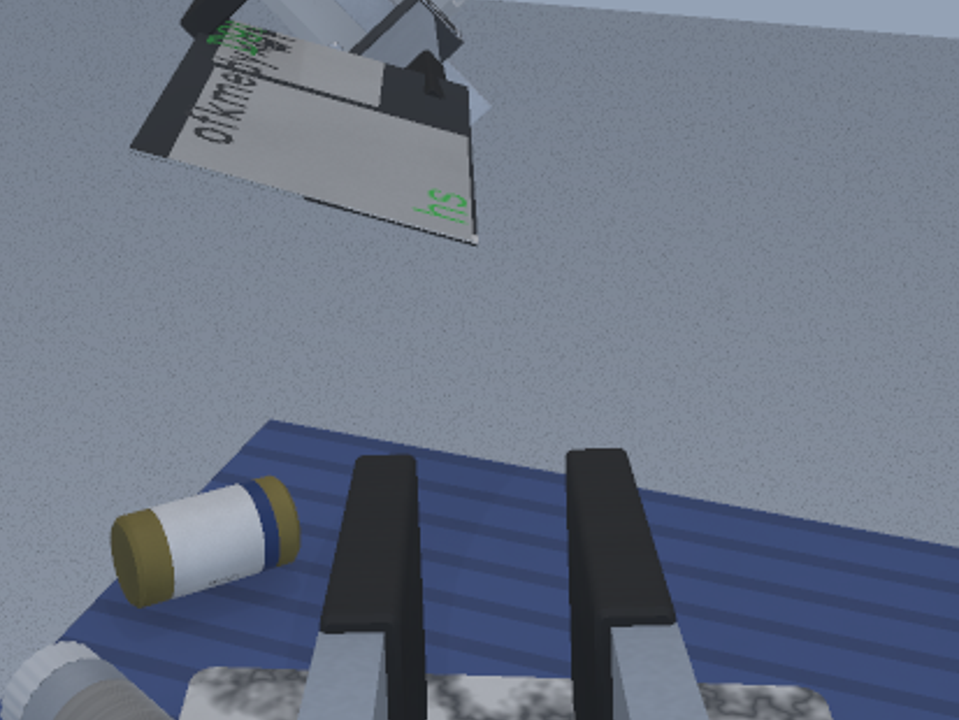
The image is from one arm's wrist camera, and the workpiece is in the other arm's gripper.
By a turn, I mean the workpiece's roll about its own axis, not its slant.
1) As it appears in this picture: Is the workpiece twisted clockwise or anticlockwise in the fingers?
Anticlockwise
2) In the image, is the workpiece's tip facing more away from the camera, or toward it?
Toward
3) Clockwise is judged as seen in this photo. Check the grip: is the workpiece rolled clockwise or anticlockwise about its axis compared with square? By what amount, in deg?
Anticlockwise, 31 deg
